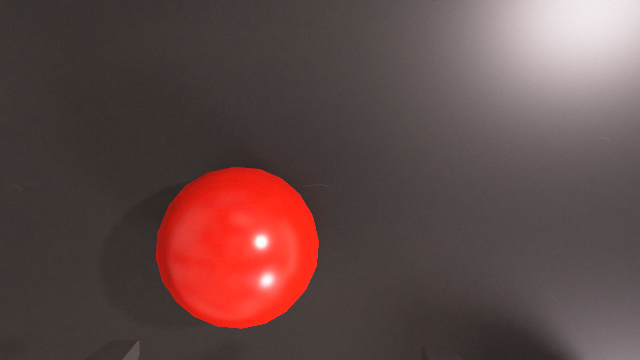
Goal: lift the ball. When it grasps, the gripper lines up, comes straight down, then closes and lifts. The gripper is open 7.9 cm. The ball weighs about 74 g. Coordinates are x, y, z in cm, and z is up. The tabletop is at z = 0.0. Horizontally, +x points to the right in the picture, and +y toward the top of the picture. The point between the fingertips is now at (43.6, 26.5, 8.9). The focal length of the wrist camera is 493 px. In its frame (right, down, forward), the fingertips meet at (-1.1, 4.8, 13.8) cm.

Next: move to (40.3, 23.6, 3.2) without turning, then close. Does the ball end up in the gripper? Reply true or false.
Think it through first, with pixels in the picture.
Open fingertips: (111, 350) and (308, 354)
Their height above the table: 3.2 cm
Way in: clear.
Between the pads: nothing. They close 1.0 cm to the side of it.
Answer: false
